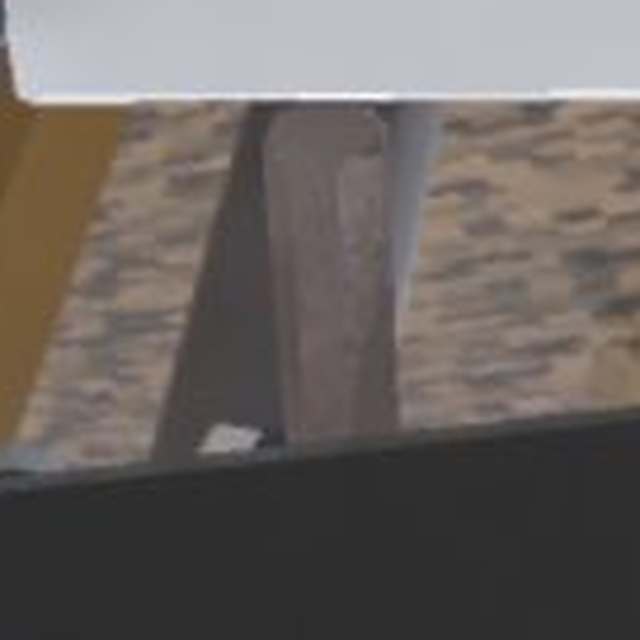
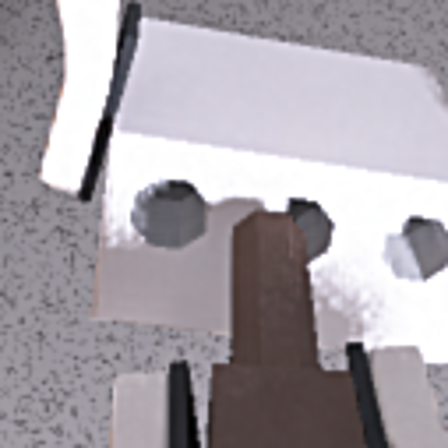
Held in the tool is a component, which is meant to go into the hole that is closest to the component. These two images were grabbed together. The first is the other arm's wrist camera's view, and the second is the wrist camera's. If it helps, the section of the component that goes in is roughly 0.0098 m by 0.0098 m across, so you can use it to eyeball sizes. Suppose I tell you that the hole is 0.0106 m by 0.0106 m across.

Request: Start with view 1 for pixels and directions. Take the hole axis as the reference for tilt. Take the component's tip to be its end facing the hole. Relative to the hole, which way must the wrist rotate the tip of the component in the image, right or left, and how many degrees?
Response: Left, 2 degrees
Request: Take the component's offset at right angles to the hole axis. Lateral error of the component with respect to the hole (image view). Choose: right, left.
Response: Left
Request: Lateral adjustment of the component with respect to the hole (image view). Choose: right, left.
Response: Right
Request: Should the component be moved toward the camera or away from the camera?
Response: away from the camera
